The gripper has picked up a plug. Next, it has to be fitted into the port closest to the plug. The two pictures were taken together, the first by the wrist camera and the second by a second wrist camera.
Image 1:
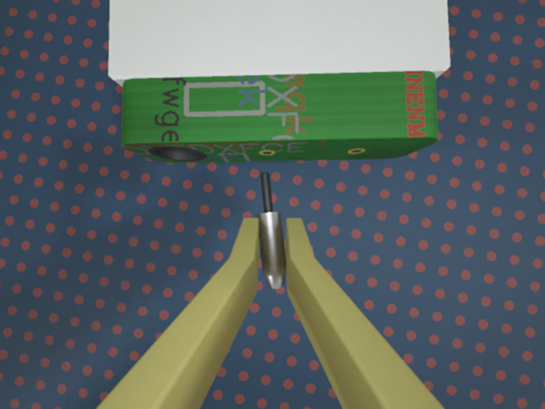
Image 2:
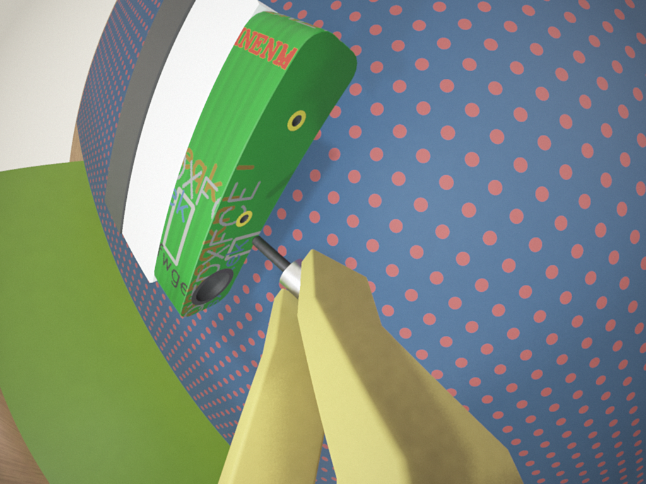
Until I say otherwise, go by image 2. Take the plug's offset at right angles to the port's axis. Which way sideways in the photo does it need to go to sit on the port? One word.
right

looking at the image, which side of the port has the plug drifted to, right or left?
left

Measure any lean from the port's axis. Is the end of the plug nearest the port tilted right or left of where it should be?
left

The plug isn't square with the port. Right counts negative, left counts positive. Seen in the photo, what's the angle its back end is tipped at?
-4.0°

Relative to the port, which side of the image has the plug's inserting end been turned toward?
Left

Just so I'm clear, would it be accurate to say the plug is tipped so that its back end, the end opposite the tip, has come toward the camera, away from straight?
Yes

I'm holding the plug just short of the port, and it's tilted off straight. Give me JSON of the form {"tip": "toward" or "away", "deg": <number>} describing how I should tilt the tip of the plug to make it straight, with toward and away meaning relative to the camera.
{"tip": "toward", "deg": 3.4}

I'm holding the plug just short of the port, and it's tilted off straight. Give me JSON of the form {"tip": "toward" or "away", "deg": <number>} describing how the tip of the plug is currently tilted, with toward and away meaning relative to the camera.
{"tip": "away", "deg": 3.4}
